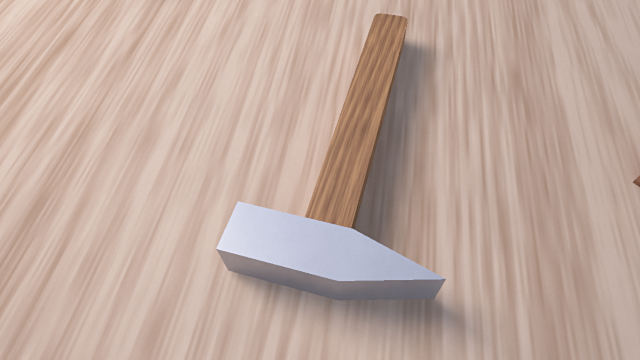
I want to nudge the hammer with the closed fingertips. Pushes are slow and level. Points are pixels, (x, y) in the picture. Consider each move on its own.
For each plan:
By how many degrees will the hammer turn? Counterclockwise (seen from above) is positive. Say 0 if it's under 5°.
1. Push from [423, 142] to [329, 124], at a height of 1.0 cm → 22
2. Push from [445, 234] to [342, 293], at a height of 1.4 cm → -33
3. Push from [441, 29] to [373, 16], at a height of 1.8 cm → 9
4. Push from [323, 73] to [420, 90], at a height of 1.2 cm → -22
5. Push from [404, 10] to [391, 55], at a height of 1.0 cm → 0
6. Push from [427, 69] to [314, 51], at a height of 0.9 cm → 23
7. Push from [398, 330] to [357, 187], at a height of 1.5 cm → 54
